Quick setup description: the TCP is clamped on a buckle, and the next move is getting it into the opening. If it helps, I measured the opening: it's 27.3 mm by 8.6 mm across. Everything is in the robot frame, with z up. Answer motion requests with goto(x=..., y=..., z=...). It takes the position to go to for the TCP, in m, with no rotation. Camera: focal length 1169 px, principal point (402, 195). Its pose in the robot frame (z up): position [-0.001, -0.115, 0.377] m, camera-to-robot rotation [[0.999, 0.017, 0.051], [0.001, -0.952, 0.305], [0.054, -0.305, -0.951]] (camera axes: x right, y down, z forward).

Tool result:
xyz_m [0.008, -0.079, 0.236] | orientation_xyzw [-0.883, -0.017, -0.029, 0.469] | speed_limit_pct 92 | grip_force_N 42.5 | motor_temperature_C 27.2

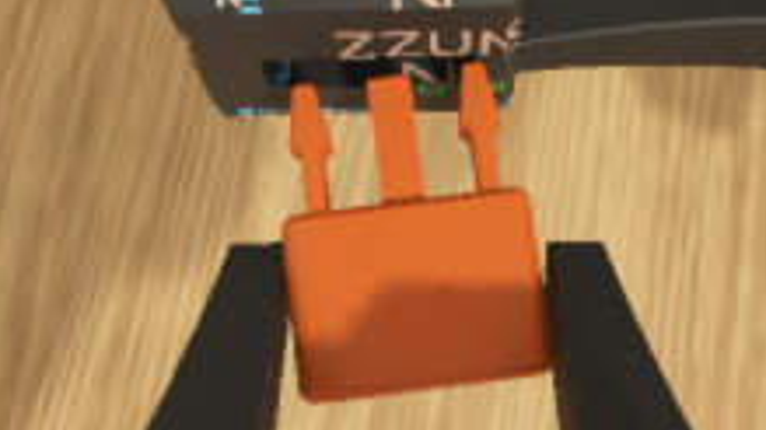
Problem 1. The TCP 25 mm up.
goto(x=0.008, y=-0.079, z=0.261)
